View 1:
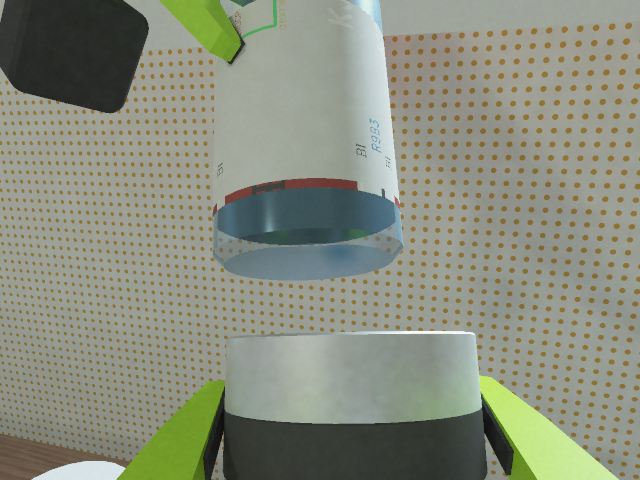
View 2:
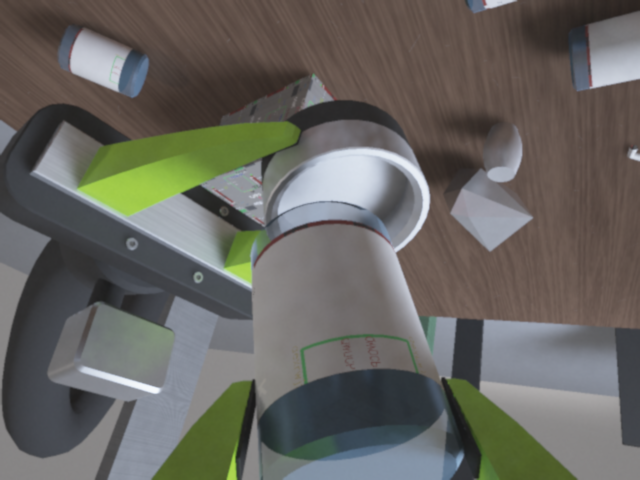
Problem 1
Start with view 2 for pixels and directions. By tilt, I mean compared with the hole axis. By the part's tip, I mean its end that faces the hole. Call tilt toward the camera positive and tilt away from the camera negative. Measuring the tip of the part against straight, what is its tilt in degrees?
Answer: -3°

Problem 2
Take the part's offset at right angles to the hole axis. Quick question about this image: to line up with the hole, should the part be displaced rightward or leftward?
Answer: It should be displaced rightward.

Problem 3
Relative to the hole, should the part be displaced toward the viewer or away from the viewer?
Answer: Away from the viewer

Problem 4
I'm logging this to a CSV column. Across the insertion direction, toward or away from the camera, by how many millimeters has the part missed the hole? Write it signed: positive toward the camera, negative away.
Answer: 3.4
